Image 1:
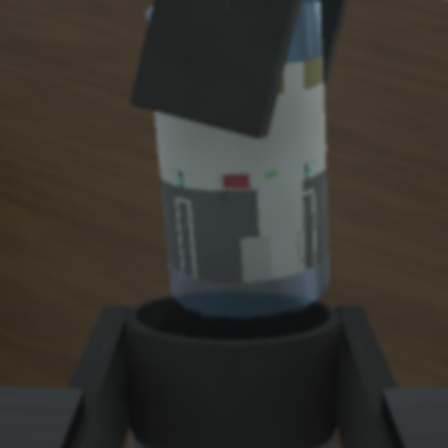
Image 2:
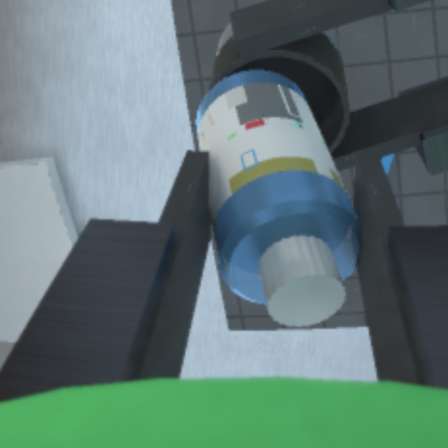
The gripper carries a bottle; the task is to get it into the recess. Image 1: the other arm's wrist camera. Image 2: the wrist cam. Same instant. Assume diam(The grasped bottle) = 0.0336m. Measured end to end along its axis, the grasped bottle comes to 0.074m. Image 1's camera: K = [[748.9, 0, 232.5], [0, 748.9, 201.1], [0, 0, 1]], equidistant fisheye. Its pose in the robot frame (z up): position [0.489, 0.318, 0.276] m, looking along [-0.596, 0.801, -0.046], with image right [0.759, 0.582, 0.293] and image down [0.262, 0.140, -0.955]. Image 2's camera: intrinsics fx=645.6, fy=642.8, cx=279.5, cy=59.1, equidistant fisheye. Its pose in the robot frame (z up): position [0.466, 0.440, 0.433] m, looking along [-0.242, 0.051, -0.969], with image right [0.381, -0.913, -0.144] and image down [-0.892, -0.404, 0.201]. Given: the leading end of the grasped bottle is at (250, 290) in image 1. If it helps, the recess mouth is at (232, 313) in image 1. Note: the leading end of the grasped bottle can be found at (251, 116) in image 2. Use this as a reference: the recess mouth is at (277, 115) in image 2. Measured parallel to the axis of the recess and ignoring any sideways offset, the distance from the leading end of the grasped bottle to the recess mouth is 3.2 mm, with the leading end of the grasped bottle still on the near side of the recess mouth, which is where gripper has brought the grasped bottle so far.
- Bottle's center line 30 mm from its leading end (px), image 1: (242, 154)
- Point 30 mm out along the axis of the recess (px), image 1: (232, 167)
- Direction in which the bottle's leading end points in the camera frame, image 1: [0.06, 0.95, 0.29]
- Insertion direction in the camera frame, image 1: [0.00, 0.99, 0.10]
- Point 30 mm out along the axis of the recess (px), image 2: (275, 175)
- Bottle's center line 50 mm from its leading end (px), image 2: (284, 227)
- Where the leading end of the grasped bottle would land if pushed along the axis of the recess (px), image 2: (252, 110)
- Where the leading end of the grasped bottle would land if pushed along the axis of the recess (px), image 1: (250, 305)
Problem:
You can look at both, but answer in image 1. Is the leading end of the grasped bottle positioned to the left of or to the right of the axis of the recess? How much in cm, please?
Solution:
Right, 0.37 cm
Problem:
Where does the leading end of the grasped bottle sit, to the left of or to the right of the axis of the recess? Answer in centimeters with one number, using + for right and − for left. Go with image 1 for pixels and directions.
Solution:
0.37
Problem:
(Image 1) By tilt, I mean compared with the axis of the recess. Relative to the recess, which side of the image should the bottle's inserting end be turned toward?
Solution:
Left
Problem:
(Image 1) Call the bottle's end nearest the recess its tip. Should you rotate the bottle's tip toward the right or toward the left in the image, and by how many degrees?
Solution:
Toward the left, 3°
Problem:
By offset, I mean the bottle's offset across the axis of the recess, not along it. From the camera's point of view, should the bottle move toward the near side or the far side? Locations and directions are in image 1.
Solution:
Toward the near side.
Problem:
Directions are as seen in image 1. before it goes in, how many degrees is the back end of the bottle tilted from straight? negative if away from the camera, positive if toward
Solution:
+11°
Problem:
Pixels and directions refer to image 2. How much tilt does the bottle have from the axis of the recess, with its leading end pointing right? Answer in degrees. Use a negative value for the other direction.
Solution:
-12
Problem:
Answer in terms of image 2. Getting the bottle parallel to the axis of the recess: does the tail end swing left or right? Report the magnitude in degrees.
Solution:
Left, 12°
